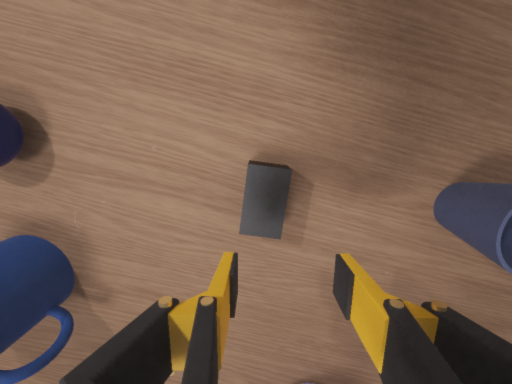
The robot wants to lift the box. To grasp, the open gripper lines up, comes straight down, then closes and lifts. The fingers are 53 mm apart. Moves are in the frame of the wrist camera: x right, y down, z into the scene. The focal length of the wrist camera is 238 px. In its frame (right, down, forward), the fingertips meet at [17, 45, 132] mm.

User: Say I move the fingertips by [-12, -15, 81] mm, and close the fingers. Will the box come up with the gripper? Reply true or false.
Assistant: true

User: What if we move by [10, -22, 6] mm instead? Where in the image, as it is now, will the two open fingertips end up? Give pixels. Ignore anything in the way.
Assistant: [256, 230] and [348, 231]

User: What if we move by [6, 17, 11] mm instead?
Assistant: [249, 293] and [337, 295]

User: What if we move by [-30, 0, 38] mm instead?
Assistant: [200, 254] and [274, 255]

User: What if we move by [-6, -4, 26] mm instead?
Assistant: [232, 253] and [312, 254]

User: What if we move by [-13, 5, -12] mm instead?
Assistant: [209, 289] and [314, 291]

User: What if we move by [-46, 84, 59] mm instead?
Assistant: [186, 351] and [252, 353]

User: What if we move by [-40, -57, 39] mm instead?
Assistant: [186, 174] and [260, 175]

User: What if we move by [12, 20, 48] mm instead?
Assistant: [258, 277] and [328, 278]
